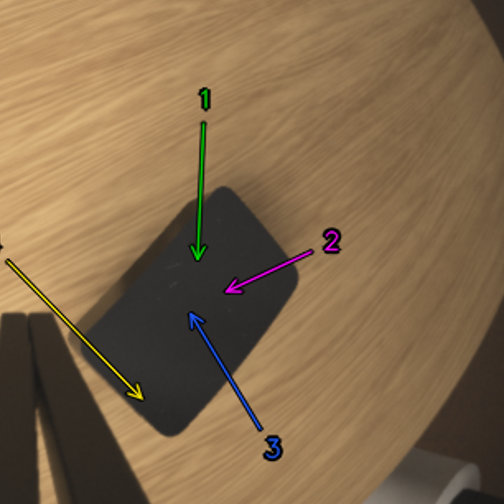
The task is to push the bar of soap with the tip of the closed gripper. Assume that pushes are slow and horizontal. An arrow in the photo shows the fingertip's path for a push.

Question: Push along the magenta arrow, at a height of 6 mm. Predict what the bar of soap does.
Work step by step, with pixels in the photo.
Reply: The push goes from (311, 251) to (226, 291).
In the photo, it goes mostly left.
The center of mass is at (189, 309). Projected to the push's height, it's at (183, 309).
The push's line passes through the center of mass.
Pushing left, through the center of mass, slides it with almost no turn.
Answer: It slides along with almost no turn.
